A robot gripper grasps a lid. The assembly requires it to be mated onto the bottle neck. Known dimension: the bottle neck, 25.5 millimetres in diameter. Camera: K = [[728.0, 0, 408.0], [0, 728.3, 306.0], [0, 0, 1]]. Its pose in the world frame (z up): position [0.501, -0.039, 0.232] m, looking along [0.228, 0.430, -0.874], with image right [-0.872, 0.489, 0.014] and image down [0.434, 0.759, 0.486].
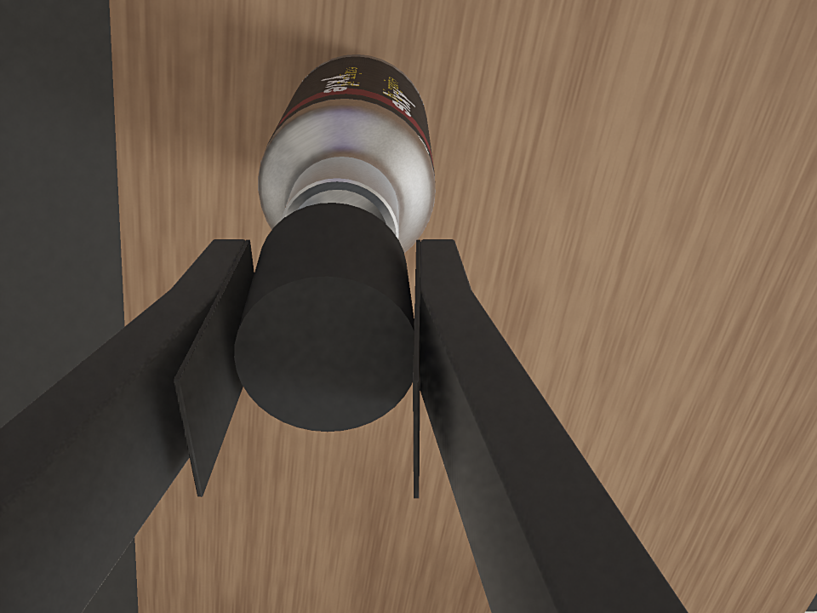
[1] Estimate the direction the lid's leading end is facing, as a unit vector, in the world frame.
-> [0.05, -0.01, -1.00]
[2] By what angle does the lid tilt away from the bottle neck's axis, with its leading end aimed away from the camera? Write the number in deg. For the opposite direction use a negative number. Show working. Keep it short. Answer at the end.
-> If it were straight, the lid would be seen about 27° from end-on
It's seen about 26° from end-on
Its rear end leans 27 - 26 = 1° toward the camera, so its leading end points away from the camera
Answer: 1
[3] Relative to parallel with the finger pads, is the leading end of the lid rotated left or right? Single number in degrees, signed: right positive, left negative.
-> -5
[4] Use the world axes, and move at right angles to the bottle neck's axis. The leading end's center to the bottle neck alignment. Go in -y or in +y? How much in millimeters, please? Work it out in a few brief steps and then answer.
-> Move right ≈ 0.0 mm, along [-0.76, 0.65, 0.00]
Move away from the camera ≈ 0.0 mm, along [0.65, 0.76, 0.00]
y: 0.0 × 0.65 + 0.0 × 0.76 = 0.0 mm
Answer: 0.0 mm
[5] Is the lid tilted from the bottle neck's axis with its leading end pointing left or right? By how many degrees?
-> left, 3 degrees
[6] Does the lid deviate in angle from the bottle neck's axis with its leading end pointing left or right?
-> left
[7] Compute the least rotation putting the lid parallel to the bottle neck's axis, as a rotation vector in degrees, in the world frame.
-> [1, 3, 0]
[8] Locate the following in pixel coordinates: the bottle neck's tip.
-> (339, 235)
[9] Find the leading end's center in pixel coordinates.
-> (333, 271)
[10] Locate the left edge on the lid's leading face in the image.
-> (258, 260)
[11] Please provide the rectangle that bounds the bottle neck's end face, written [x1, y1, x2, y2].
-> [282, 182, 395, 285]
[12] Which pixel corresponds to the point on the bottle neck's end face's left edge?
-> (282, 225)
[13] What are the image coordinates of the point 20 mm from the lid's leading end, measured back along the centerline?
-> (329, 323)
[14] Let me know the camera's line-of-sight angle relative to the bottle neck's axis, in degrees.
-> 24 degrees
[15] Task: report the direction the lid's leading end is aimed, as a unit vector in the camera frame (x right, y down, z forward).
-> [-0.06, -0.48, 0.88]
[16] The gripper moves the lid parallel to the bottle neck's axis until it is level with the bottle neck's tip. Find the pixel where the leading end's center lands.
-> (339, 235)
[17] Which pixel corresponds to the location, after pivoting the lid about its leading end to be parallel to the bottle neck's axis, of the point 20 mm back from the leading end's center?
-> (324, 324)
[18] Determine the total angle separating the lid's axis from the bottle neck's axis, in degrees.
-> 3 degrees
